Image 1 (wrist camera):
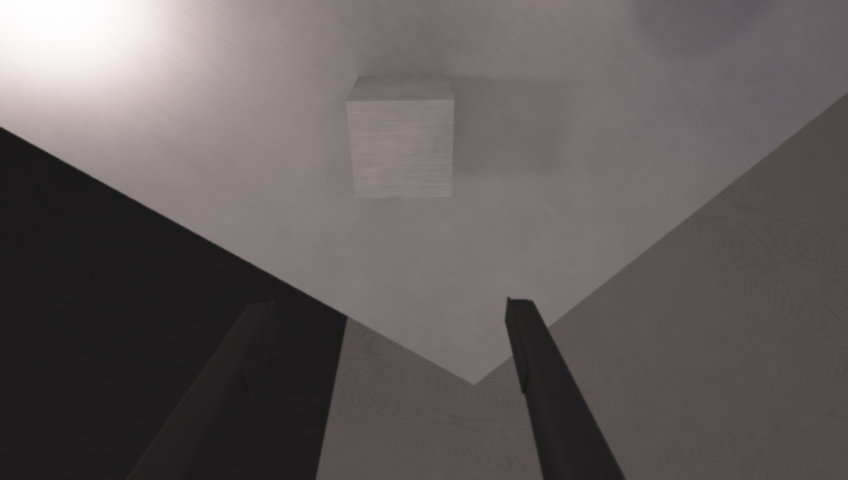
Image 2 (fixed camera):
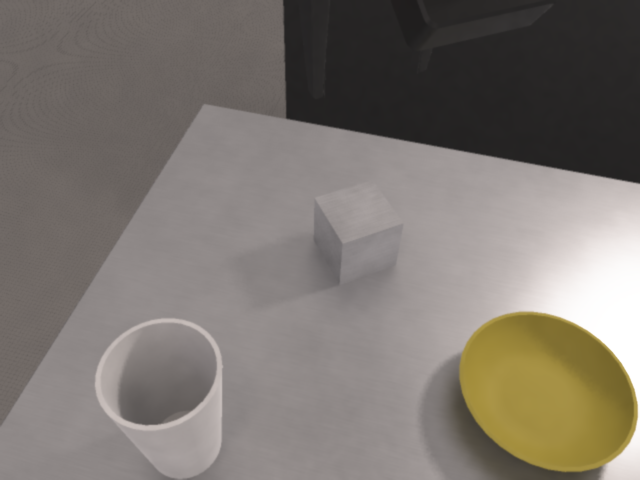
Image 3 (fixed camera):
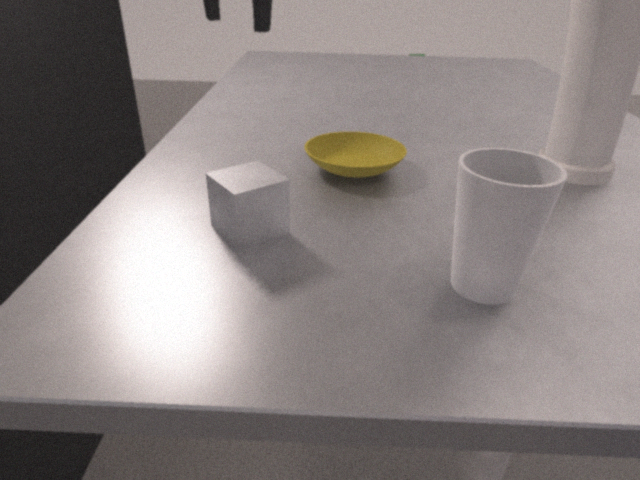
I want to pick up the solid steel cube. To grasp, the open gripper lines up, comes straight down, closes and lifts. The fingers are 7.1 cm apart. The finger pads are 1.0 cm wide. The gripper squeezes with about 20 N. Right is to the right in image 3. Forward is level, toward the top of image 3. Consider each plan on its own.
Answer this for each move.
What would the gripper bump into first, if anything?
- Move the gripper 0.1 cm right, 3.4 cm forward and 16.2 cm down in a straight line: The solid steel cube
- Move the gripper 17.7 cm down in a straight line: Nothing
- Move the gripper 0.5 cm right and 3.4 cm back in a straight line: Nothing
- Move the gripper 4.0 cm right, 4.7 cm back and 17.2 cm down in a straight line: The solid steel cube
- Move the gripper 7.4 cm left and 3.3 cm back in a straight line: Nothing
